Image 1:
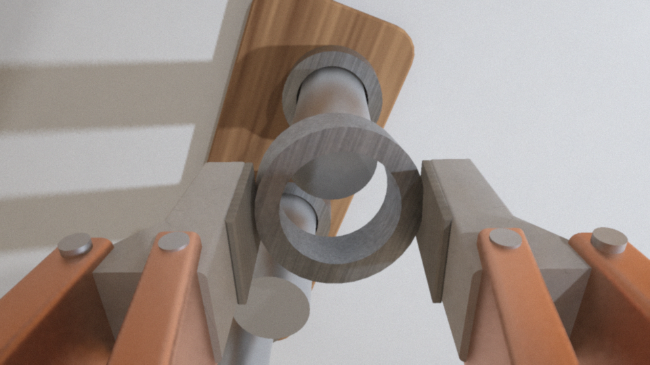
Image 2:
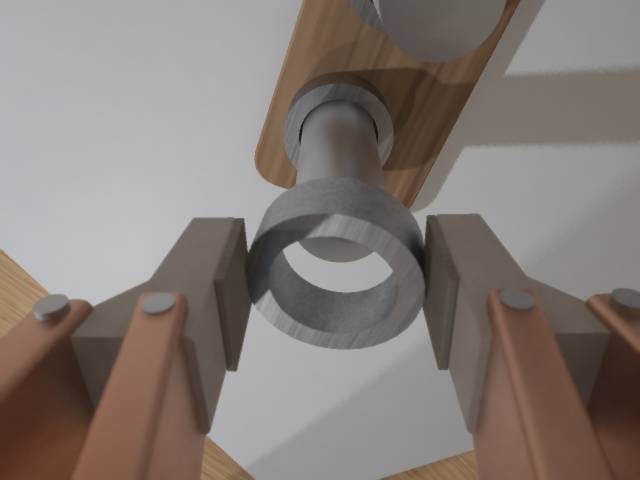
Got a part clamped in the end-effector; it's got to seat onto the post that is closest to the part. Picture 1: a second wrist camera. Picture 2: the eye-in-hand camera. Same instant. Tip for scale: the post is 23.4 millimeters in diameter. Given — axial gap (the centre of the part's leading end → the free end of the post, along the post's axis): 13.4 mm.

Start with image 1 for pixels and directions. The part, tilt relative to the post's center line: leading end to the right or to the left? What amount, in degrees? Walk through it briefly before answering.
Leading end at (333, 187)
10 mm back along its center line: (339, 205)
If it were straight, that would be at (332, 208)
The difference has a component of 6.4 px to the right
At about 4.78 px/mm, that's 6.4 / 4.78 = 1.3 mm
Its rear end leans asin(1.3 / 10) = 7° that way, so its leading end points to the left
So: 7 deg left
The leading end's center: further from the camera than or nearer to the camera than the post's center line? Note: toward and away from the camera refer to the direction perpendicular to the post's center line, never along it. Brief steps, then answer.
Image 1: leading end at (333, 187), post at (331, 158)
Image 2: leading end at (340, 248), post at (341, 222)
Let g be the gap along the axis, d the offset away from image 1's camera, and s the offset to the right in image 1
s ≈ 0.5 mm
In image 1 it looks 6.6 mm out along the axis: 0.38 g + 0.92 d = 6.6
In image 2 it looks 5.6 mm out along the axis: 0.52 g - 0.85 d - 0.04 s = 5.6
Solving: g = 13.5 mm, d = 1.6 mm
So: Further
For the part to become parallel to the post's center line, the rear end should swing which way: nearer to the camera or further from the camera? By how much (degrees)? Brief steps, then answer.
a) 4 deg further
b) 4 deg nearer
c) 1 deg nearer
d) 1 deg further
Leading end at (333, 187)
10 mm back along its center line: (339, 205)
If it were straight, that would be at (332, 208)
The difference has a component of 3.1 px nearer to the camera
At about 4.2 px/mm, that's 3.1 / 4.2 = 0.7 mm
Its rear end leans asin(0.7 / 10) = 4° that way, so its leading end points further from the camera
So: a
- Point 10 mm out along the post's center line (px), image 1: (331, 175)
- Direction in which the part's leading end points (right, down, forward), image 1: [-0.12, -0.36, 0.93]
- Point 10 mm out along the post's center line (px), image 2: (341, 246)
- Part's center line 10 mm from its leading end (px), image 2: (333, 279)
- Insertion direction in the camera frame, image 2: [0.01, -0.55, 0.84]
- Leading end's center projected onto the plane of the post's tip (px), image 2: (339, 216)
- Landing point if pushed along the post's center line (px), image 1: (333, 164)
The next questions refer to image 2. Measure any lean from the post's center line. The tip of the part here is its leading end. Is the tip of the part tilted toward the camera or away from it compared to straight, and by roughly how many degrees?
Toward the camera, 4°
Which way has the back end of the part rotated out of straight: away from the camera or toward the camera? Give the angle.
Away from the camera, 4°
